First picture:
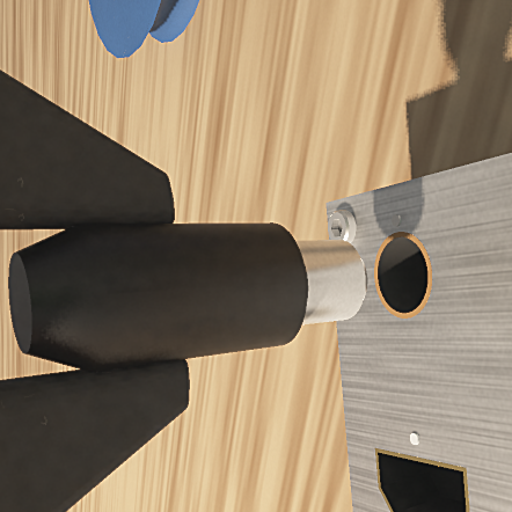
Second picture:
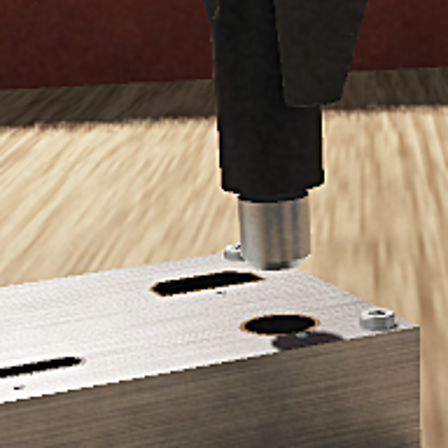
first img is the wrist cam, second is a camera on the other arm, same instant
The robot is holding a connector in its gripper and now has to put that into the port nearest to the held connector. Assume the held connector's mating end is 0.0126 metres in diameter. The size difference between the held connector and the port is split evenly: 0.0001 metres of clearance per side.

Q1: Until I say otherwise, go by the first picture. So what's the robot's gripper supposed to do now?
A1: It's lined up and straight, so push it straight in.
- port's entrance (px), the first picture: [401, 275]
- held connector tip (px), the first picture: [350, 279]
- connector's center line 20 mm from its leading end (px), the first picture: [236, 287]
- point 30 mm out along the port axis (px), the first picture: [242, 287]
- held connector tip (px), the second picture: [276, 264]
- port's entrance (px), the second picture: [279, 324]
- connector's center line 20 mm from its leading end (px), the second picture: [270, 148]
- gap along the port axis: 10.9 mm
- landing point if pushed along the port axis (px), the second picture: [279, 324]
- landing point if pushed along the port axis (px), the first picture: [401, 275]
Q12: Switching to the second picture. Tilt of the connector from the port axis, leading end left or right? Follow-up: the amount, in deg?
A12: 0 deg
